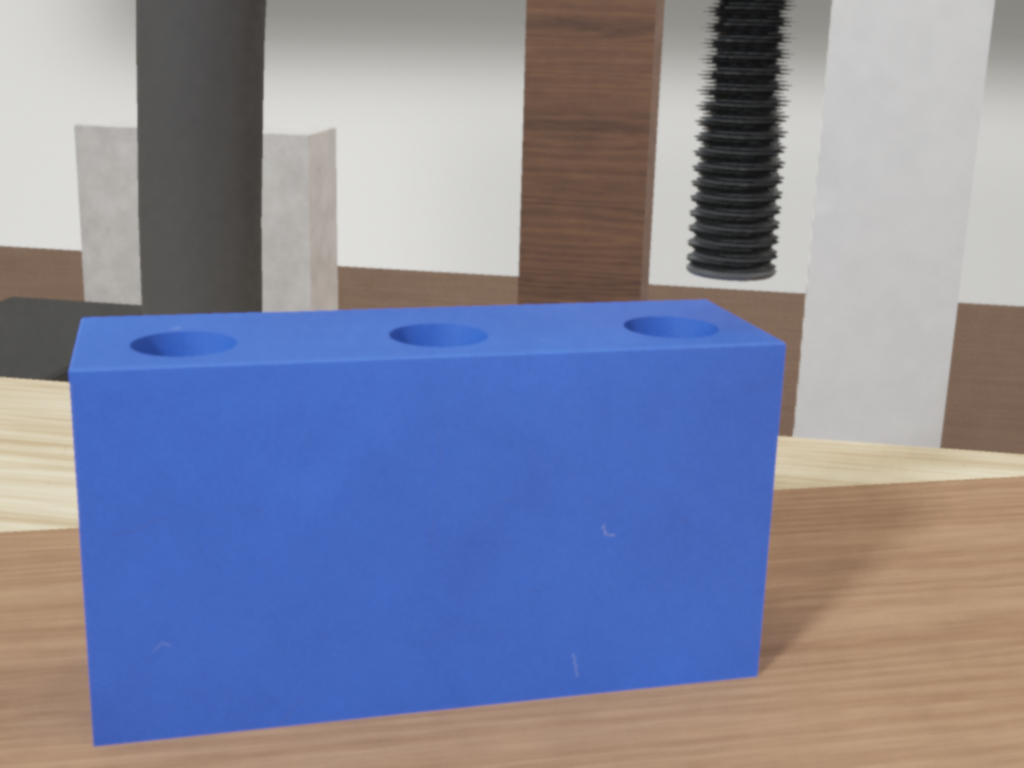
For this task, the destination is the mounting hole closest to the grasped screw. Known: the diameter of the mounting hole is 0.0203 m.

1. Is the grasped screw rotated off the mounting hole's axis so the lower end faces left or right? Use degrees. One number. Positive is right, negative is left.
0
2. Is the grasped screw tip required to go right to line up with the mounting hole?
no
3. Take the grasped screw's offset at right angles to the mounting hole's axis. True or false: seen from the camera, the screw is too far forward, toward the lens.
False
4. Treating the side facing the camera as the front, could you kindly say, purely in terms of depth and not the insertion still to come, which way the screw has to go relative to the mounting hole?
Toward the front
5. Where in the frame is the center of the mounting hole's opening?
[671, 327]
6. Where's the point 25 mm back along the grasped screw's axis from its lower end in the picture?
[739, 156]
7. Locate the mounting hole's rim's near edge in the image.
[669, 338]
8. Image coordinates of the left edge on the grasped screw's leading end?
[688, 270]
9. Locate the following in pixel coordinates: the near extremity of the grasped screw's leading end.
[730, 280]
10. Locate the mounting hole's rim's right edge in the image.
[719, 329]
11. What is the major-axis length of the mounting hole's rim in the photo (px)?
96
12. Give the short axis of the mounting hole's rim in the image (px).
22
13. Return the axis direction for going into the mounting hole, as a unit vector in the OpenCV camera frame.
[-0.03, 0.96, 0.27]
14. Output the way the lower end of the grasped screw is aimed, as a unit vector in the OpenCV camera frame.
[-0.03, 0.96, 0.27]
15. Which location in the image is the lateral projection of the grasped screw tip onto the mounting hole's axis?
[674, 278]
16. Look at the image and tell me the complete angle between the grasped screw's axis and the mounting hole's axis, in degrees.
0
